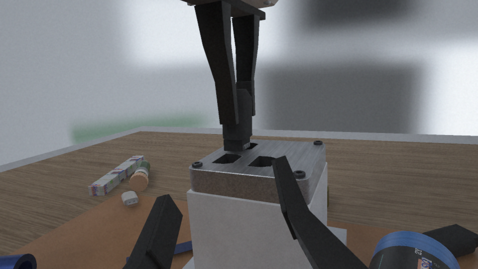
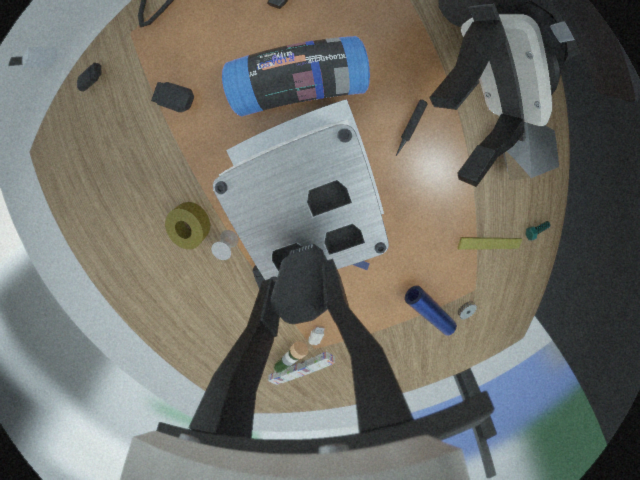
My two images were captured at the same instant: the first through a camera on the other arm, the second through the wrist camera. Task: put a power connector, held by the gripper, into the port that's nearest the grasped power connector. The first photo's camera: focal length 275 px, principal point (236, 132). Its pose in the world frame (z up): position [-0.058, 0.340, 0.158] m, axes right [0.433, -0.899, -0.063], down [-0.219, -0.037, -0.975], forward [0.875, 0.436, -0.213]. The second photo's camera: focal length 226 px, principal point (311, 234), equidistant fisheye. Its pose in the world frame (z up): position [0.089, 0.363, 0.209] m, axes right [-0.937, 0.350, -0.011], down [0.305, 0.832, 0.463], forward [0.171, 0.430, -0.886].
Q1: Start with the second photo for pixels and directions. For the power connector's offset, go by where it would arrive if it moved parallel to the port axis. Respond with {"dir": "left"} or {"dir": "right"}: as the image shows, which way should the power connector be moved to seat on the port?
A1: {"dir": "left"}
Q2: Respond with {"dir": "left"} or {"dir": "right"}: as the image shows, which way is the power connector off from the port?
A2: {"dir": "right"}
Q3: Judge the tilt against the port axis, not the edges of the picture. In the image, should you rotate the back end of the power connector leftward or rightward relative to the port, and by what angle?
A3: Rightward, 3°
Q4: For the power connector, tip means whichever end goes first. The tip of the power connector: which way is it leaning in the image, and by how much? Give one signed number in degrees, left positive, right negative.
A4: -3°
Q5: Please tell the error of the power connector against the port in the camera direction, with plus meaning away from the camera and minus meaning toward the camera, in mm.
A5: -1.7 mm
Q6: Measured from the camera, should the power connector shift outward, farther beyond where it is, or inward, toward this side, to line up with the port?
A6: Outward
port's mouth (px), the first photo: (246, 146)
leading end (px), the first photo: (238, 148)
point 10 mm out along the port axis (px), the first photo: (245, 133)
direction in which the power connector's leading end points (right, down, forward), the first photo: [0.03, 0.98, 0.18]
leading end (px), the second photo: (306, 256)
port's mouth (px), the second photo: (289, 256)
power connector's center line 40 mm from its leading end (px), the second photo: (298, 309)
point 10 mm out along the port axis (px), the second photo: (287, 267)
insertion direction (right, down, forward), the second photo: [0.01, -0.46, 0.89]
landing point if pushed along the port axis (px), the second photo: (306, 256)
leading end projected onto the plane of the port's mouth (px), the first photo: (238, 149)
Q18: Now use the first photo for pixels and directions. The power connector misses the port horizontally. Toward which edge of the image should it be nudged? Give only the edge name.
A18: right
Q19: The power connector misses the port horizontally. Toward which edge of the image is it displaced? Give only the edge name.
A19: left
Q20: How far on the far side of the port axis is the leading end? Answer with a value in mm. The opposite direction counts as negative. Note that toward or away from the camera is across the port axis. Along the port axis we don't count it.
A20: -7.0
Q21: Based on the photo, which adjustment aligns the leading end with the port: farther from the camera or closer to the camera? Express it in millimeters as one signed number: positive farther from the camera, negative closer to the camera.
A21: +7.0
